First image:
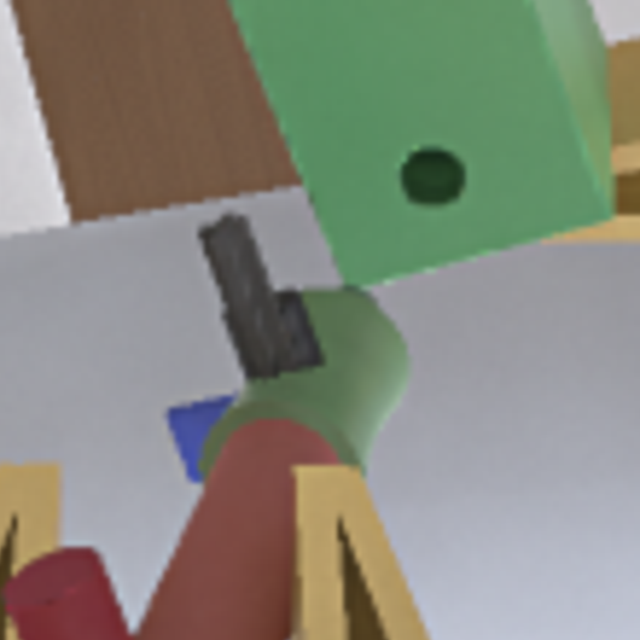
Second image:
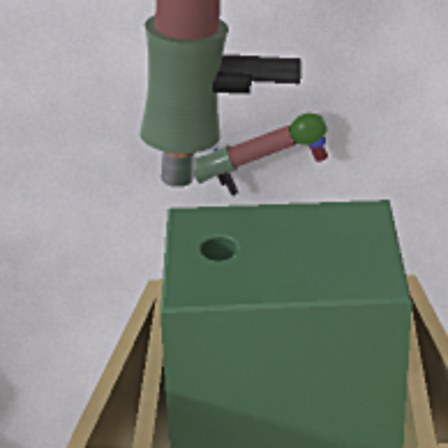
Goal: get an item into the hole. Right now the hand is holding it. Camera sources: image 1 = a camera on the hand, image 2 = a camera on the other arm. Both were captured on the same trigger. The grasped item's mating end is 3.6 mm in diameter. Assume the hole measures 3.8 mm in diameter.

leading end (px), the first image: (351, 312)
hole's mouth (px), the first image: (432, 178)
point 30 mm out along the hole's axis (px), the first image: (407, 488)
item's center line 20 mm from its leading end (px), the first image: (271, 501)
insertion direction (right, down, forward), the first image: [0.13, -0.30, 0.94]
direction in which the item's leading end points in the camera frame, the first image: [0.26, -0.24, 0.93]
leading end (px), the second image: (177, 178)
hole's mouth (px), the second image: (219, 247)
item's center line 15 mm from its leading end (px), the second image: (185, 51)
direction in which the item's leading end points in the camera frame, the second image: [-0.09, 0.94, 0.33]
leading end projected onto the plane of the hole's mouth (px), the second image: (179, 212)
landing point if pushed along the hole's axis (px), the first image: (357, 271)

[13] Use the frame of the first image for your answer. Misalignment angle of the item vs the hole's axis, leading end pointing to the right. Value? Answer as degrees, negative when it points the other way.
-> 8

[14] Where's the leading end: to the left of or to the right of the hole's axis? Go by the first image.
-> left

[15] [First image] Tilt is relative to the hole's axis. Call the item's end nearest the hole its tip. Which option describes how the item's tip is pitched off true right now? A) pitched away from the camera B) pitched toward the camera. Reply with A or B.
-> A

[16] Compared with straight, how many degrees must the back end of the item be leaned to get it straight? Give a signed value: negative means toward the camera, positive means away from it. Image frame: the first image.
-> +3°

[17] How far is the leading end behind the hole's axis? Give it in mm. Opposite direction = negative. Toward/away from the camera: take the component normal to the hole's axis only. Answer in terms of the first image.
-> 6.6

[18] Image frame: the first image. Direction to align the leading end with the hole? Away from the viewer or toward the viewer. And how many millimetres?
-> 6.6 mm toward
